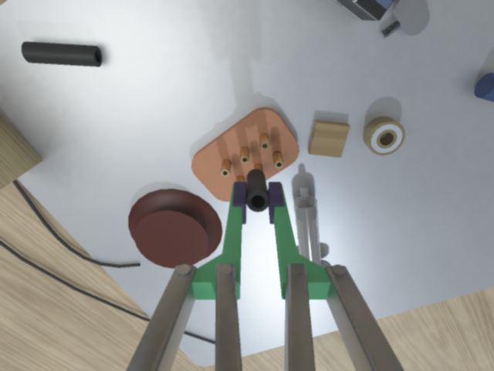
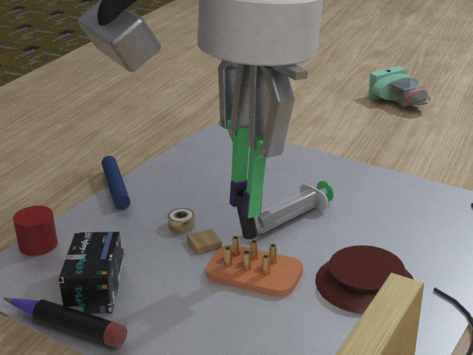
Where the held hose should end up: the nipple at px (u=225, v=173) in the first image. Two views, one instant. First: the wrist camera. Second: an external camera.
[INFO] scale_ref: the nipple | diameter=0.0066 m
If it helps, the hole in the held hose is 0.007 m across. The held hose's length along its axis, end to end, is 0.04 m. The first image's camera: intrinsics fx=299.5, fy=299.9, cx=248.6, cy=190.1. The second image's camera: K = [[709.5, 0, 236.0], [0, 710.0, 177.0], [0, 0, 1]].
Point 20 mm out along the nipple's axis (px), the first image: (222, 188)
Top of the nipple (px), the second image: (265, 256)
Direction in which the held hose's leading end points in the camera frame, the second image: [0.17, 0.82, 0.55]
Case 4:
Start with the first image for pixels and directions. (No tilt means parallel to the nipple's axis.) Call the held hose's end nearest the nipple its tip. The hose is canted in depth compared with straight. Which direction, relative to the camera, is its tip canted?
Away from the camera
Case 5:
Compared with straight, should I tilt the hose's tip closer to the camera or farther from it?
Closer to the camera.
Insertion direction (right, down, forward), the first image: [0.00, -0.50, 0.87]
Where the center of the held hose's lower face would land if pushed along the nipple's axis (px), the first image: (255, 171)
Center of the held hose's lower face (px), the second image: (250, 234)
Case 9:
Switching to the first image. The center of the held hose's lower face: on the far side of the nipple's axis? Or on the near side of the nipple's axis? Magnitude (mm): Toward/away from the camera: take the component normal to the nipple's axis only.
3 mm to the near side
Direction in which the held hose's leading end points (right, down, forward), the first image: [0.00, -0.34, 0.94]
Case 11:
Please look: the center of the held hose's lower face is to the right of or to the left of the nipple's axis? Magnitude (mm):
19 mm right
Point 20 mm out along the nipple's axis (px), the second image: (265, 234)
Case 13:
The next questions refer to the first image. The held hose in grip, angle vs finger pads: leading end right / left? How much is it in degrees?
0.3 deg left
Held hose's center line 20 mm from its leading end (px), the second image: (246, 214)
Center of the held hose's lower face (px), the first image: (255, 177)
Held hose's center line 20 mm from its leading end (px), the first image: (256, 188)
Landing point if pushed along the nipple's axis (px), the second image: (250, 244)
